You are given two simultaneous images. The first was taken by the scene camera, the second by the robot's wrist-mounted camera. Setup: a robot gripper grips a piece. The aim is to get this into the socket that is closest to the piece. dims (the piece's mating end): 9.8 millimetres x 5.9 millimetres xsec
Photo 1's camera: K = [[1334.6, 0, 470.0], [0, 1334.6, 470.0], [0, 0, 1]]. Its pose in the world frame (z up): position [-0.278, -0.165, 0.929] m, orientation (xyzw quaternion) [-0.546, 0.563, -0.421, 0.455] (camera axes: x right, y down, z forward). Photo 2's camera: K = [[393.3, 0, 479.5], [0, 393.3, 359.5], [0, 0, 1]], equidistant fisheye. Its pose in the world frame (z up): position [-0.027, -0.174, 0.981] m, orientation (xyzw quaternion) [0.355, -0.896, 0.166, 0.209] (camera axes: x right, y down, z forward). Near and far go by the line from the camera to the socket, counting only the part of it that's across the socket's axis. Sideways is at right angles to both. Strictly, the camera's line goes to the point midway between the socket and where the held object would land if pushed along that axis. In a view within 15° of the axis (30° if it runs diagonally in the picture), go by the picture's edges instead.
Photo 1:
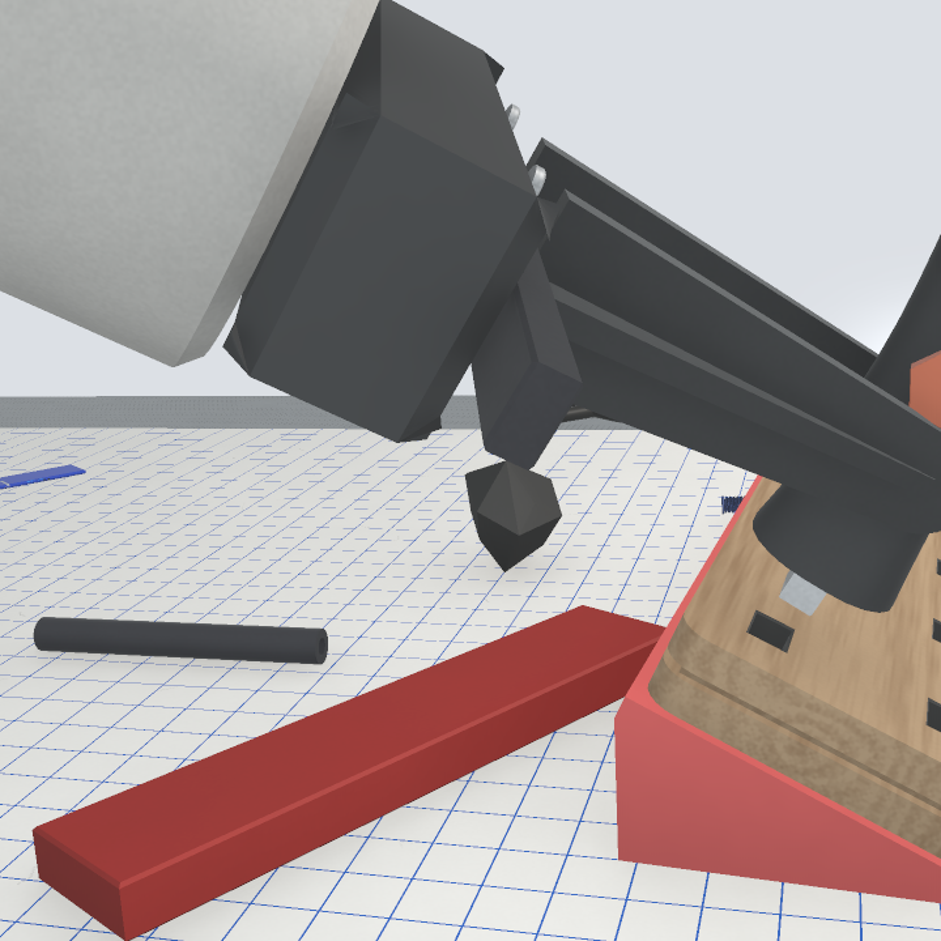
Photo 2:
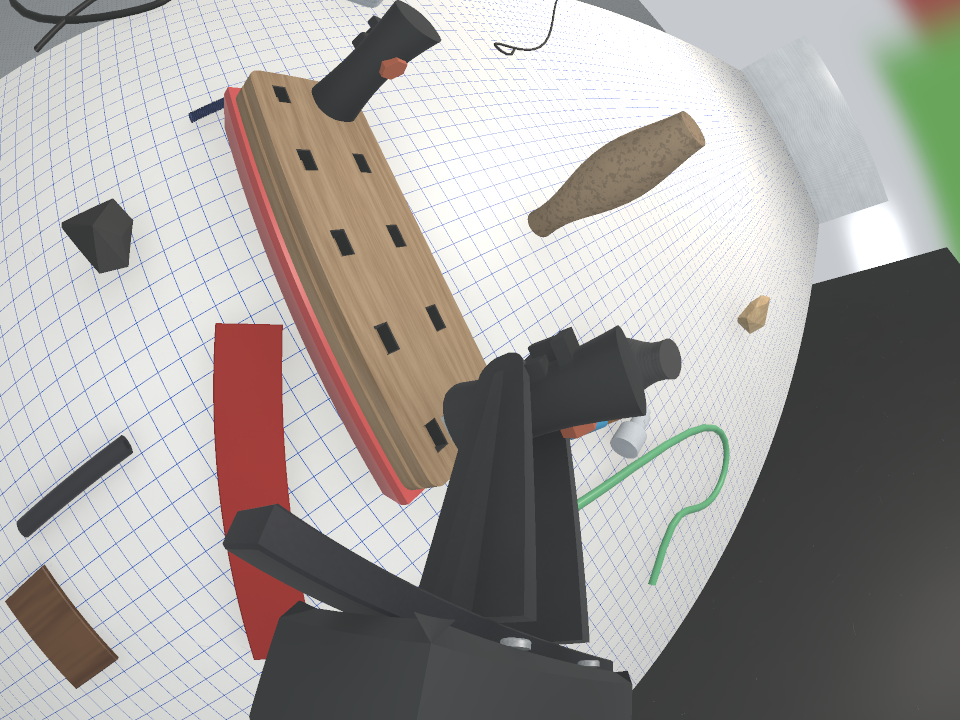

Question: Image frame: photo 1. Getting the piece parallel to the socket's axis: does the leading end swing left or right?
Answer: right

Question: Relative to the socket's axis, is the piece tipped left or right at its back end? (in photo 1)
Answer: right

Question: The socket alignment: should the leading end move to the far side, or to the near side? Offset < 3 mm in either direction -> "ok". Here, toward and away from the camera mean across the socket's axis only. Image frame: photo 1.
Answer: ok

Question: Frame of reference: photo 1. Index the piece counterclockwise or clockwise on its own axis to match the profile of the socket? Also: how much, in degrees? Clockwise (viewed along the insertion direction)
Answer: clockwise, 1 deg

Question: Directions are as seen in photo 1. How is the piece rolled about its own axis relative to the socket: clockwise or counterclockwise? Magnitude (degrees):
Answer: counterclockwise, 1 deg

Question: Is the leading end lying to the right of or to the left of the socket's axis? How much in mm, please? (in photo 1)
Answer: right, 1.1 mm

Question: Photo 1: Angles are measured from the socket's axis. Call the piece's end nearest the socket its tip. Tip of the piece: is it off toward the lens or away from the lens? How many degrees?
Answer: Away from the lens, 2°

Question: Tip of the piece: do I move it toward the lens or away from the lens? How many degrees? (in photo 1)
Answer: Toward the lens, 2°

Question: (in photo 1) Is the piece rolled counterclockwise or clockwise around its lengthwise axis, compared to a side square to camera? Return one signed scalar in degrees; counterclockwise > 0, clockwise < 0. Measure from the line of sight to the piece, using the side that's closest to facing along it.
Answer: 6

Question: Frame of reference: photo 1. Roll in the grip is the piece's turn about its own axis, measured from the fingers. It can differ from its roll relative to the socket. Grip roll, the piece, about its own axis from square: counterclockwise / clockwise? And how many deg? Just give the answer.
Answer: clockwise, 26 deg

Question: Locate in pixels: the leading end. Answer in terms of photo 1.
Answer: (797, 596)

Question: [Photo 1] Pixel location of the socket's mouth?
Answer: (771, 630)

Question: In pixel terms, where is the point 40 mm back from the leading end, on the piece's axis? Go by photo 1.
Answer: (936, 390)

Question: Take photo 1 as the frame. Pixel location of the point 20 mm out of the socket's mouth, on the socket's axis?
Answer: (826, 527)

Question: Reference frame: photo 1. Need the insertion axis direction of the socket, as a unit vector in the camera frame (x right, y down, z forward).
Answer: [-0.36, 0.86, 0.36]

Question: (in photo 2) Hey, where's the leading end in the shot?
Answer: (450, 426)

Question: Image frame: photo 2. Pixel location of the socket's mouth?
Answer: (436, 435)

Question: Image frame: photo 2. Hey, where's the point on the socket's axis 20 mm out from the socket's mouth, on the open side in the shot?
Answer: (479, 423)

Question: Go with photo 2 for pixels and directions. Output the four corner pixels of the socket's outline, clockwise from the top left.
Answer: (424, 426), (434, 418), (447, 443), (437, 451)

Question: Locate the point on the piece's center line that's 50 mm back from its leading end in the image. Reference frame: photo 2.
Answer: (585, 384)

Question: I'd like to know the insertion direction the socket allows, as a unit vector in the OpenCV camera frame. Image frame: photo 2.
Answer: [-0.77, 0.32, 0.56]

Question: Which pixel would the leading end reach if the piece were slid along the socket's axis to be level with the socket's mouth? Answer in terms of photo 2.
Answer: (436, 430)

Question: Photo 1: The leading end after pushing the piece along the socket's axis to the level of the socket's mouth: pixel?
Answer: (779, 631)

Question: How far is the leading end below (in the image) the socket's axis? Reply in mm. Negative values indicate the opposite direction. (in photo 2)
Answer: -1.7
